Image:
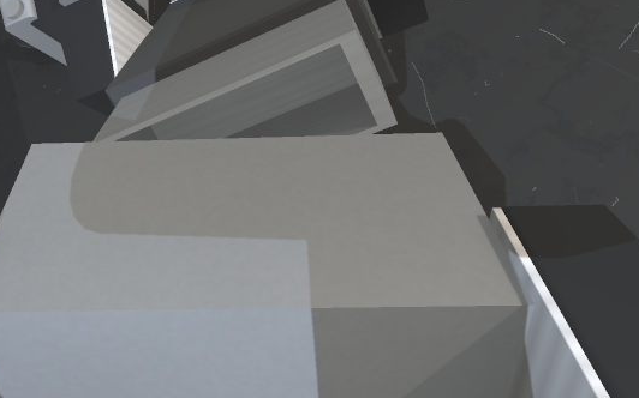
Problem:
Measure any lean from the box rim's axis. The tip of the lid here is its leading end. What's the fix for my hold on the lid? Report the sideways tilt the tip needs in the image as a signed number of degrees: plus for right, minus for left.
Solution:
7.0°
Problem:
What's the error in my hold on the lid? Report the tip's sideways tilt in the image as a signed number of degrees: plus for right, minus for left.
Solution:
-7.0°
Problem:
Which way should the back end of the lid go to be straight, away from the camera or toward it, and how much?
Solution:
Toward the camera, 8.3 degrees.
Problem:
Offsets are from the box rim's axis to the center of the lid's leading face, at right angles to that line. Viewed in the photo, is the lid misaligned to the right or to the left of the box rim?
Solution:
Right
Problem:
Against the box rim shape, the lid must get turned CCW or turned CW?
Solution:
CCW
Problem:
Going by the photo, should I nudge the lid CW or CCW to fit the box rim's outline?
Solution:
Nudge it 25.1° CCW.
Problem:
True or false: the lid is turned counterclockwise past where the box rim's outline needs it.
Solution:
False
